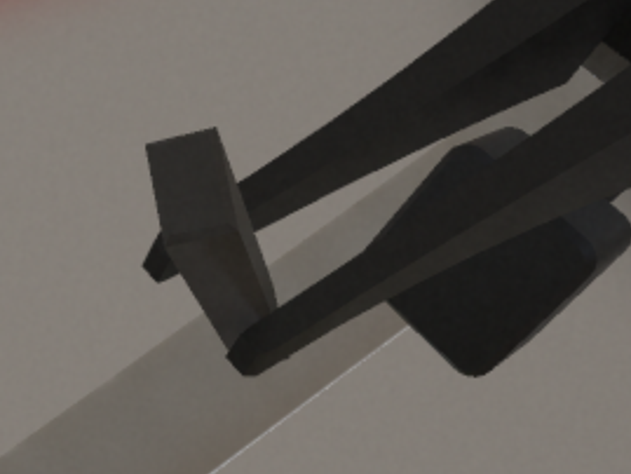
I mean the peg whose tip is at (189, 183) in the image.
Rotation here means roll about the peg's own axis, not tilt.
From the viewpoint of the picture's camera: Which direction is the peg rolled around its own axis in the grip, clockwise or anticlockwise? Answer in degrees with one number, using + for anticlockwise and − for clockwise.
-31

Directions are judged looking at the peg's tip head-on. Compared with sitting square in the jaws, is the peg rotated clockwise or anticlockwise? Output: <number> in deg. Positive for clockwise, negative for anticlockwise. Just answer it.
31

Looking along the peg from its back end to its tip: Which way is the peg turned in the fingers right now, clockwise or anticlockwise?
Anticlockwise

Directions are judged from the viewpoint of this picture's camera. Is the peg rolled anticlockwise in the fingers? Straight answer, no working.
No
